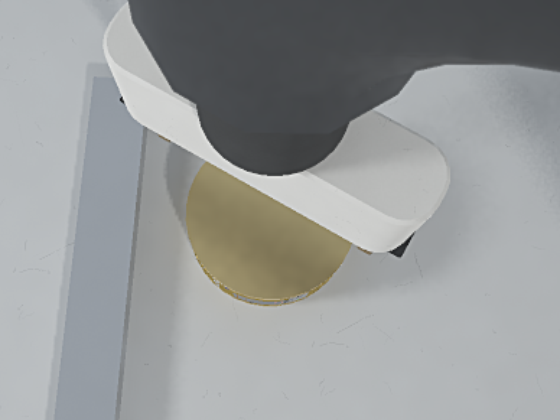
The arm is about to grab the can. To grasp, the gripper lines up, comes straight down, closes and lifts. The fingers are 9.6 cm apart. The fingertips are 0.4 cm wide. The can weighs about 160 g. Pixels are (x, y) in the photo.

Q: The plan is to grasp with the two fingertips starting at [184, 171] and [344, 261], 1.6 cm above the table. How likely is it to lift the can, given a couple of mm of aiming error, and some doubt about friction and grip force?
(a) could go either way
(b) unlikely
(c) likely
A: a
